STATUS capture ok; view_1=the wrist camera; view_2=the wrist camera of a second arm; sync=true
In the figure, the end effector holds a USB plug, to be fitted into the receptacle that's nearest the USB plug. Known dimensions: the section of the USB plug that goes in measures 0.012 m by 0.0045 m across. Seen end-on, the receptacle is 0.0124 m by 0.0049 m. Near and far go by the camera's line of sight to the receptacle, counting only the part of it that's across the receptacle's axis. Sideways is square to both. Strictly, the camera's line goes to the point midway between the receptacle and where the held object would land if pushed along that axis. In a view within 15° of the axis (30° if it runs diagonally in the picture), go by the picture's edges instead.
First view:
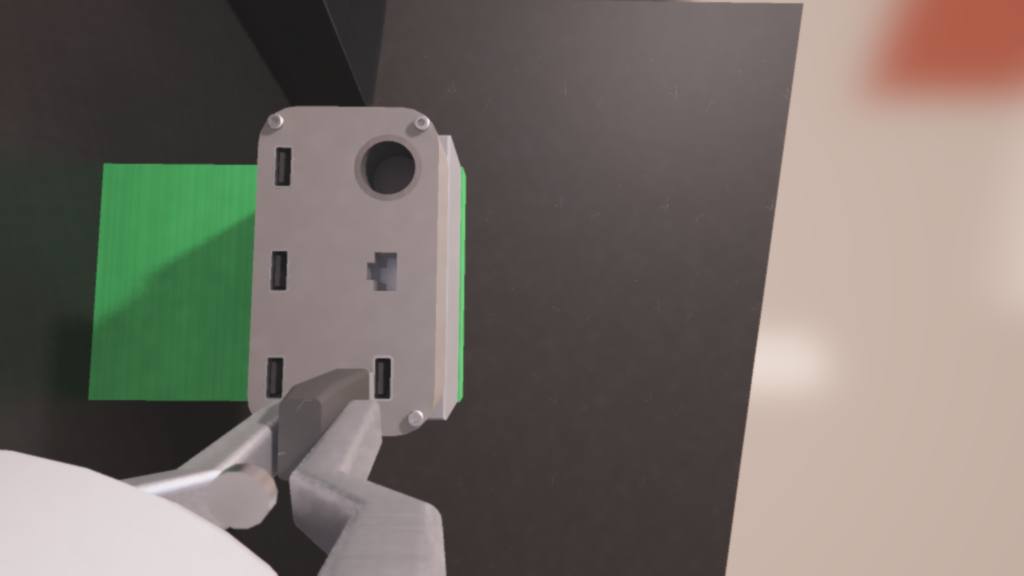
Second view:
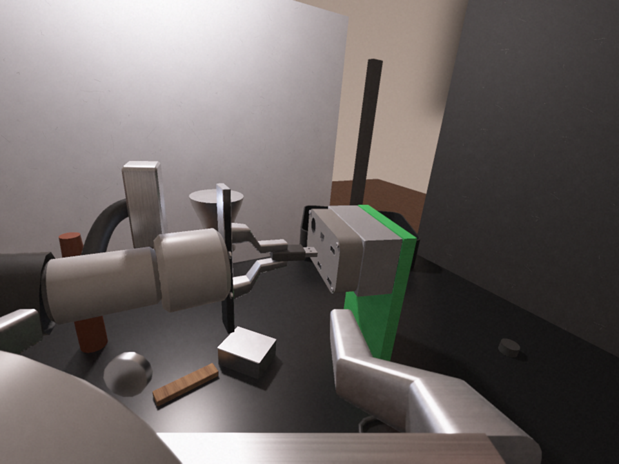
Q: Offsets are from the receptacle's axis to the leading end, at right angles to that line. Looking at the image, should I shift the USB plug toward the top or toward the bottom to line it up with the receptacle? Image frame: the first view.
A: Shift it toward the top of the image.
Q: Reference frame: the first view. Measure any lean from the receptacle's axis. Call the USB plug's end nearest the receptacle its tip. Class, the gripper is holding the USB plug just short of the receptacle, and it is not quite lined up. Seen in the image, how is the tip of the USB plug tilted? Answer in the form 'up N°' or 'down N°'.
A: up 2°
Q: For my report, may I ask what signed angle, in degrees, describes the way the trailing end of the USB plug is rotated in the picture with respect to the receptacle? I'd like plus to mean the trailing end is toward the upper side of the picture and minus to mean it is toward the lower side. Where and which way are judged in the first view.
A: -2°
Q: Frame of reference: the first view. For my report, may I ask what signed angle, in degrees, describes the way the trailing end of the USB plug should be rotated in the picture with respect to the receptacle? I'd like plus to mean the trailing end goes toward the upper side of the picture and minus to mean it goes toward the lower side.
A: +2°
